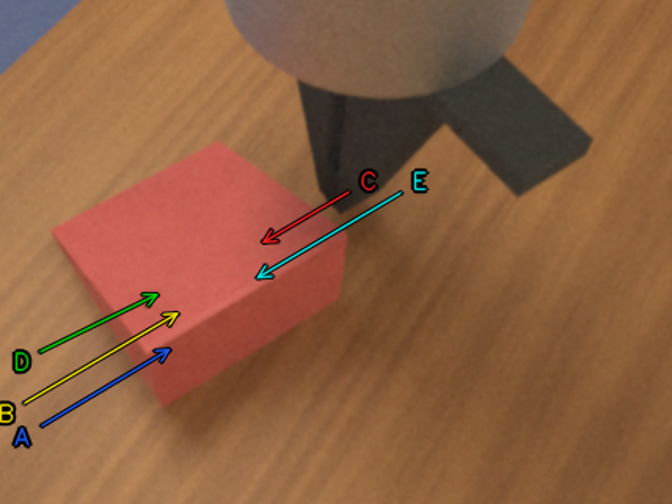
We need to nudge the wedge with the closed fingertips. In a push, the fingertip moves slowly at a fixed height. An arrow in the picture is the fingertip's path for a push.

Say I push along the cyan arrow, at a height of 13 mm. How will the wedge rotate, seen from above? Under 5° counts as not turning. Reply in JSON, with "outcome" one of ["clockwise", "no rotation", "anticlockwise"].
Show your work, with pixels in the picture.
The push goes from [400, 192] to [258, 277].
In the picture, it goes mostly left.
The center of mass is at [206, 268].
The push's line passes below the center of mass.
Pushing left, below the center of mass, turns it clockwise.
Answer: {"outcome": "clockwise"}
